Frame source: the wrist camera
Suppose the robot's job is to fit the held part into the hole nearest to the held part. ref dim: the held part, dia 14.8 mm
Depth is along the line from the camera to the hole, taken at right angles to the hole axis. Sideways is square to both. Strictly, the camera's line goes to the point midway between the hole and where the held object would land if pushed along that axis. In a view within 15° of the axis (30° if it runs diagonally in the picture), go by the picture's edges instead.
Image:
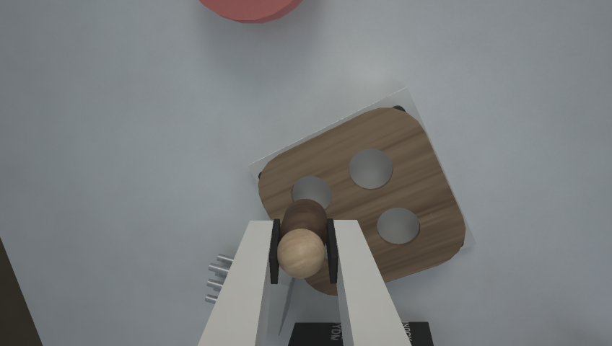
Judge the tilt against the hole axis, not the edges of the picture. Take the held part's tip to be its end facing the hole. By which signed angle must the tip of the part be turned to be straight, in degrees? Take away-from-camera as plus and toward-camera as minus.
-4.4°
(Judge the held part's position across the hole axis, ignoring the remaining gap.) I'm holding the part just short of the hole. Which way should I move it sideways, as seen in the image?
Left.
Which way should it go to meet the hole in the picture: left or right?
Left
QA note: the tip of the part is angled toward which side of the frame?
Left
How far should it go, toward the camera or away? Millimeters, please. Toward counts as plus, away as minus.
+4 mm
